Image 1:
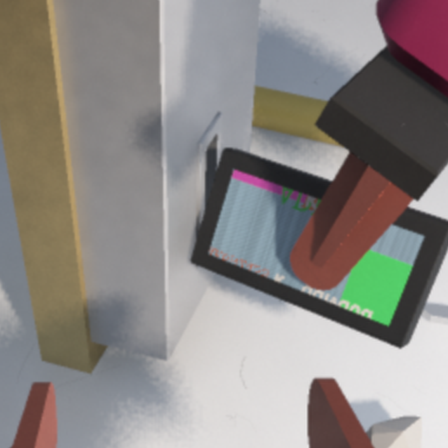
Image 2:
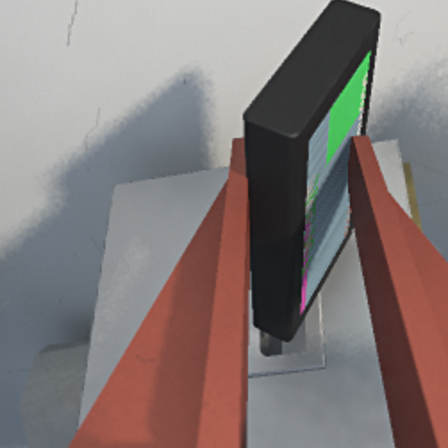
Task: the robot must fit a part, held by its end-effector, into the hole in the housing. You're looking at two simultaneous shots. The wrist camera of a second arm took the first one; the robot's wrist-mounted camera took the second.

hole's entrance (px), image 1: [210, 193]
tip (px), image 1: [212, 206]
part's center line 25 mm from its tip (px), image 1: [293, 236]
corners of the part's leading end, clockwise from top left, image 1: [222, 146], [237, 148], [203, 261], [188, 263]
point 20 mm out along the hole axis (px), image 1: [278, 207]
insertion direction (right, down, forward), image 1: [-0.93, -0.25, 0.26]
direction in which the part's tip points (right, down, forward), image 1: [-0.83, -0.41, 0.38]
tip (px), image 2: [305, 275]
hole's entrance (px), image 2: [281, 284]
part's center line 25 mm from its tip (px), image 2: [308, 206]
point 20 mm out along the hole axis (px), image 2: [260, 235]
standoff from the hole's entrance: 2.8 mm
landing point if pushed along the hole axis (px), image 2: [307, 281]
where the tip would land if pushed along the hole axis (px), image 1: [203, 204]
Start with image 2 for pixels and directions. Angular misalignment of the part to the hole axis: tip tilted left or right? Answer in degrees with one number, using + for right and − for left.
-12
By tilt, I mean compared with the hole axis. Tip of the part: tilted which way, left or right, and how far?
12° to the left
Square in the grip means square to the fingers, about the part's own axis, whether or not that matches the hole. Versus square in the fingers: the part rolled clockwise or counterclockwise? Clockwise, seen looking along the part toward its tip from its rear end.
clockwise
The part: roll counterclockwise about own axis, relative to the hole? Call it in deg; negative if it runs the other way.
-29
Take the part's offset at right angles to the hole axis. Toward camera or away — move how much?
1.9 mm away from the camera.
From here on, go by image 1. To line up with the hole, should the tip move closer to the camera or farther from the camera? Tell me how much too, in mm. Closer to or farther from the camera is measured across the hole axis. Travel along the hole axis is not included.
5.0 mm farther
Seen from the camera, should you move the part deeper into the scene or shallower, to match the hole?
Deeper
